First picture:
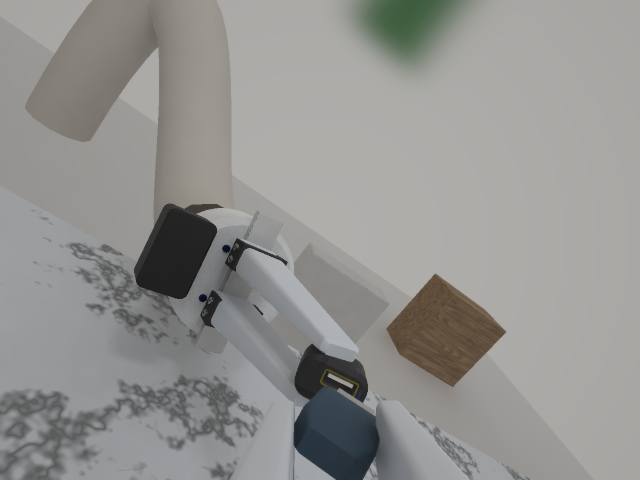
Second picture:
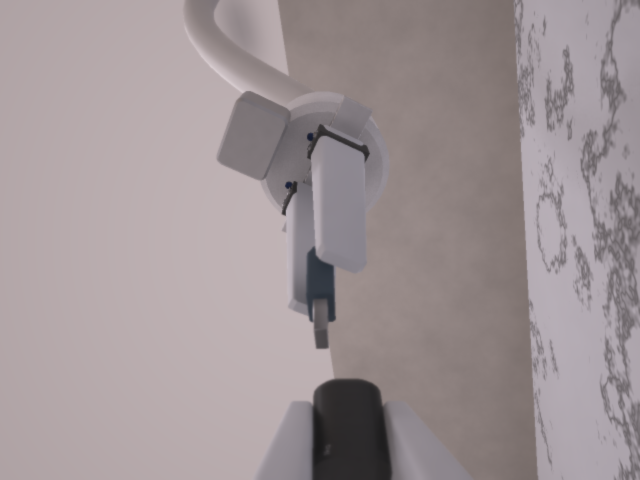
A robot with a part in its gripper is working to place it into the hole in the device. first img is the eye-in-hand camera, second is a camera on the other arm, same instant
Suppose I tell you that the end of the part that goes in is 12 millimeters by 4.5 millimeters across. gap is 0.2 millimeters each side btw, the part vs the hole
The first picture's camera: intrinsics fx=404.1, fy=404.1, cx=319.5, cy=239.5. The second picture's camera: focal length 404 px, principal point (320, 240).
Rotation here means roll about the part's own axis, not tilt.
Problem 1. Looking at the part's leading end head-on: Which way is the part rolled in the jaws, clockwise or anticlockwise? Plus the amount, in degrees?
29° anticlockwise
